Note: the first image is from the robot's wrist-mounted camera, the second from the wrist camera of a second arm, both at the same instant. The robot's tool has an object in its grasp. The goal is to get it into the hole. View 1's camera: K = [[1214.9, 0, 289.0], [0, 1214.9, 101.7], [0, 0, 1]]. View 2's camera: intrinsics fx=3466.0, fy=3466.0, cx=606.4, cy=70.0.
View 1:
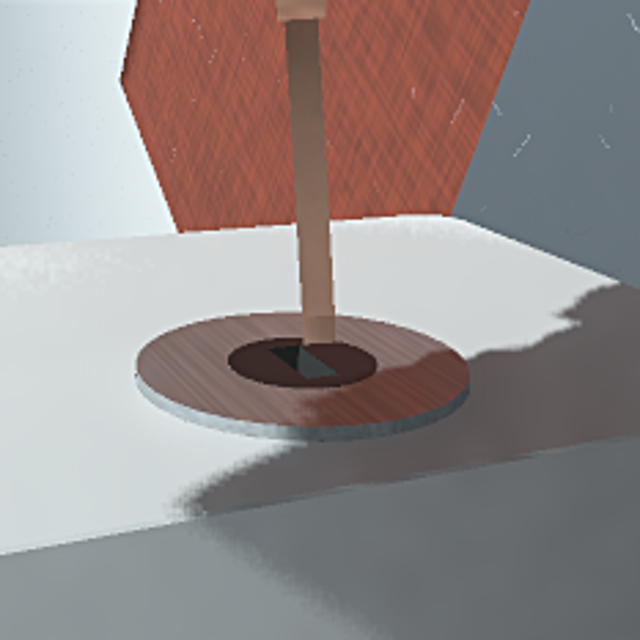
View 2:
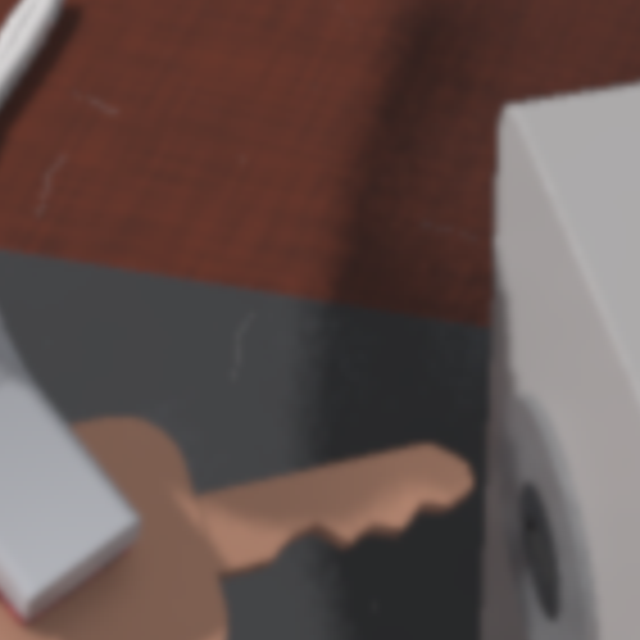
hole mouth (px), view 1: (302, 361)
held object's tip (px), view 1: (319, 339)
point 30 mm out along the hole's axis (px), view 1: (312, 41)
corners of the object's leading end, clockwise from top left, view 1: (303, 337), (334, 335), (335, 342), (303, 344)
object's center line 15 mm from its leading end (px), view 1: (309, 165)
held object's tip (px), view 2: (466, 479)
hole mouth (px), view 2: (540, 551)
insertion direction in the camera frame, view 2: [0.95, -0.15, 0.26]
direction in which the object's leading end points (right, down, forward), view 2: [0.92, -0.17, 0.36]
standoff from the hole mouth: 5 mm
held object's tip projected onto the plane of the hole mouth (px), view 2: (517, 469)
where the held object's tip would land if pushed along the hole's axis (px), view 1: (317, 397)
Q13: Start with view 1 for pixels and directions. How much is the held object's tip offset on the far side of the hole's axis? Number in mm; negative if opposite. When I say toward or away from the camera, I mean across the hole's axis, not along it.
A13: -9
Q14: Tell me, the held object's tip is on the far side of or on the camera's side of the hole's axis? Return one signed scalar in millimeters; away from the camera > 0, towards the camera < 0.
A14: -9
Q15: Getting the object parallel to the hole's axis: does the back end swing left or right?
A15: right
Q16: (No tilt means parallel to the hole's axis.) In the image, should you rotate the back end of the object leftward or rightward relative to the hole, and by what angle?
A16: Rightward, 5.1°
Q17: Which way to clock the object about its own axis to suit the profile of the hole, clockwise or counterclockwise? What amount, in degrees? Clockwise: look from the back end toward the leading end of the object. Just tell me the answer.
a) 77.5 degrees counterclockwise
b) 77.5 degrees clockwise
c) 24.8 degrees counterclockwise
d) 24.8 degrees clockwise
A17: c
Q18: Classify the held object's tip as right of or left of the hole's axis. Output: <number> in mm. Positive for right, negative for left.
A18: 1
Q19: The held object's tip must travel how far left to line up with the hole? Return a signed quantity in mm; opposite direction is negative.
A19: 1
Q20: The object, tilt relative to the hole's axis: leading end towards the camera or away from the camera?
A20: towards
